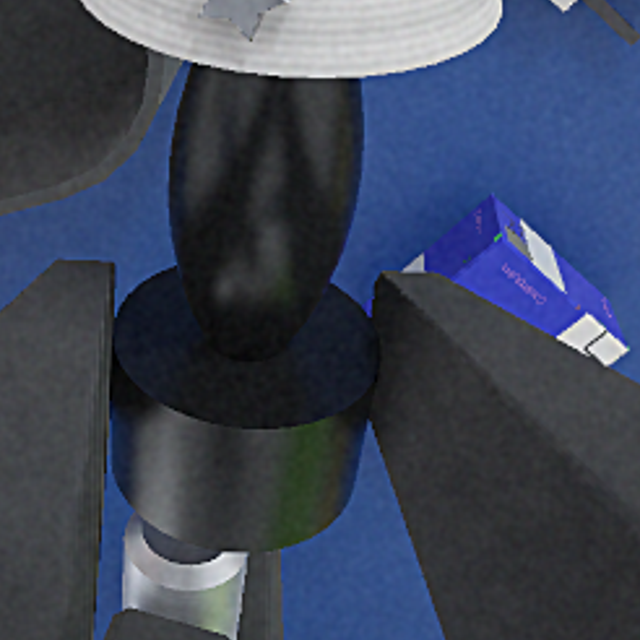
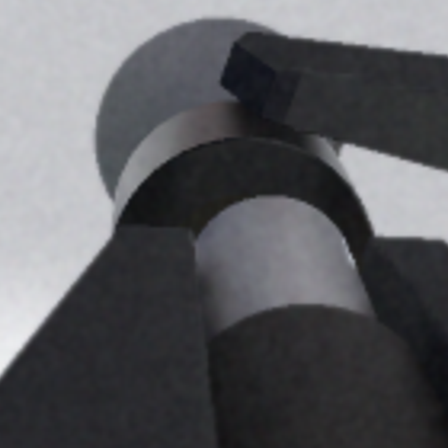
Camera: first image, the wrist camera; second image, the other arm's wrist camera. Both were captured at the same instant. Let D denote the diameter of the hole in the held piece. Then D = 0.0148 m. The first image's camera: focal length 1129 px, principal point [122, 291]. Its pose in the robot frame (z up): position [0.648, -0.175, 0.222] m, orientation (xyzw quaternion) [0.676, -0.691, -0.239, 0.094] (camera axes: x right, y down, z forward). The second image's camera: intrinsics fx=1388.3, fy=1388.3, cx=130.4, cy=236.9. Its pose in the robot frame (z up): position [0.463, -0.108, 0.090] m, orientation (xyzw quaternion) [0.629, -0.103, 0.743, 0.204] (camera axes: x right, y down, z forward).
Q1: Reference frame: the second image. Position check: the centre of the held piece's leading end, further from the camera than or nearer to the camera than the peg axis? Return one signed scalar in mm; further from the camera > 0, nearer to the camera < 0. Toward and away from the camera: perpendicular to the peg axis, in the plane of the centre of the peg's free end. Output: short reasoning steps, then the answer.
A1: The second image: leading end at [243, 269], peg at [268, 268]
The first image: leading end at [232, 458], peg at [187, 528]
Let g be the gap along the axis, d the offset away from the second image's camera, and s the offset to the right in the second image
s ≈ -2.2 mm
In the second image it looks 0.4 mm out along the axis: 0.32 g - 0.95 d - 0.03 s = 0.4
In the first image it looks 7.6 mm out along the axis: 0.65 g - 0.33 d - 0.69 s = 7.6
Solving: g = 11.1 mm, d = 3.4 mm
Answer: +3.4
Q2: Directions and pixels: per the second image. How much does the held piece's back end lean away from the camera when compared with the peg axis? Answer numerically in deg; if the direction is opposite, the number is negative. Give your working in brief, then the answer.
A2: Leading end at [243, 269]
50 mm back along its center line: [218, 145]
If it were straight, that would be at [222, 146]
The difference has a component of 2.0 px nearer to the camera
At about 7.53 px/mm, that's 2.0 / 7.53 = 0.3 mm
Its back end leans asin(0.3 / 50) = 0° that way
Answer: 0
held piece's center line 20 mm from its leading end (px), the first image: [248, 308]
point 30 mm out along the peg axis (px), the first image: [204, 319]
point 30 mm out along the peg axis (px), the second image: [248, 179]
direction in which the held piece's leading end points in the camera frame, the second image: [-0.01, 0.30, -0.95]
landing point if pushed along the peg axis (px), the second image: [249, 309]
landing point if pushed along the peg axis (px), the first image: [224, 528]
